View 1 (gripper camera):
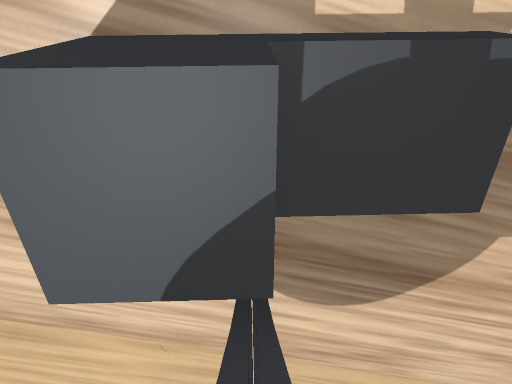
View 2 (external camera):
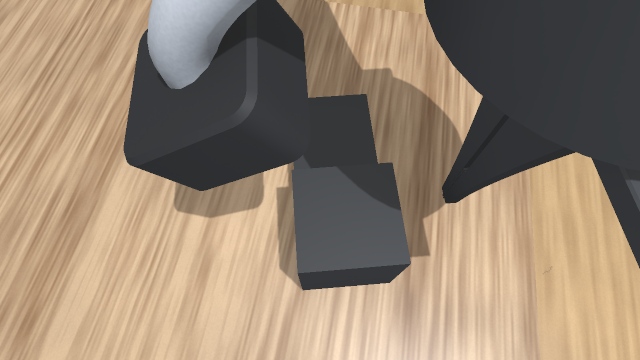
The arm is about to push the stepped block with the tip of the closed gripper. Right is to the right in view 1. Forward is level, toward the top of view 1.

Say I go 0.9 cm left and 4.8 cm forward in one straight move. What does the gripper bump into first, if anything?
The stepped block
